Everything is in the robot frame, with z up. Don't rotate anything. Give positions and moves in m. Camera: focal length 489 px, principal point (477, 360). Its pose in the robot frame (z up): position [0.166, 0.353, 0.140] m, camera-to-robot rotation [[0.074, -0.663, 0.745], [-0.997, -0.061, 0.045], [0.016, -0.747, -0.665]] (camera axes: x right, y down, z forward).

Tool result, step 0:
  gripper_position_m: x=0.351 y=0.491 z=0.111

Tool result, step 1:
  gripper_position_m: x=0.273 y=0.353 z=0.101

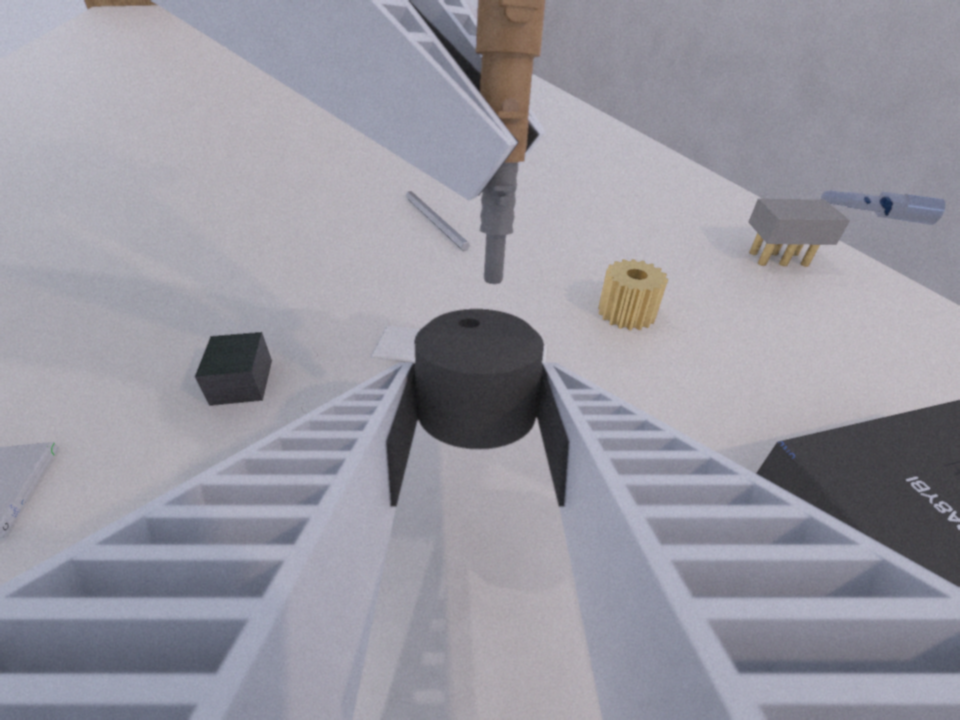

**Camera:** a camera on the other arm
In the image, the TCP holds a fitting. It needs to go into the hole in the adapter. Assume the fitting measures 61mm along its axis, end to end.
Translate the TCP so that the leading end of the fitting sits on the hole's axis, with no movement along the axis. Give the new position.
x=0.269 y=0.358 z=0.102
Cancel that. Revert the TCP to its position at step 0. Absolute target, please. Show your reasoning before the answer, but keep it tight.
Now at x=0.273 y=0.353 z=0.101
Move by x=0.078 y=0.138 z=0.010
x: 0.273 + 0.078 = 0.351
y: 0.353 + 0.138 = 0.491
z: 0.101 + 0.010 = 0.111
Answer: x=0.351 y=0.491 z=0.111
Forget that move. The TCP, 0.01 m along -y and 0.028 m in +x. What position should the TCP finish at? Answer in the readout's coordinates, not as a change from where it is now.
x=0.301 y=0.343 z=0.101
